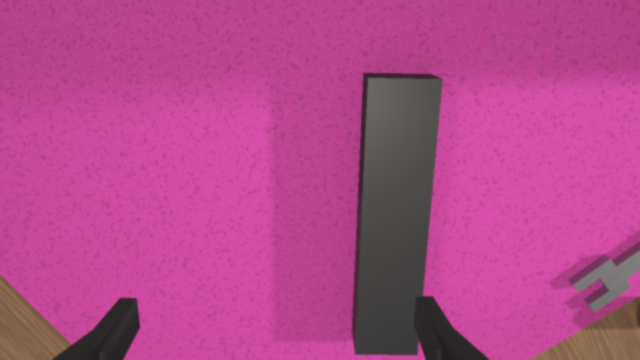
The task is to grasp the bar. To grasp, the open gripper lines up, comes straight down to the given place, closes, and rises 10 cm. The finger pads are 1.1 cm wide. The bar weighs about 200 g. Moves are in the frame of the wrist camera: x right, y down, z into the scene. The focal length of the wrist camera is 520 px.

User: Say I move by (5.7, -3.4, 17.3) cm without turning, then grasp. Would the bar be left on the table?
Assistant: No

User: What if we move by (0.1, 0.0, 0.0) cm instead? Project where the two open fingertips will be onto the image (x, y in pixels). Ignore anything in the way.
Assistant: (143, 311) and (418, 309)

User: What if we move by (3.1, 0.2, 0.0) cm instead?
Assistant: (235, 318) and (510, 316)
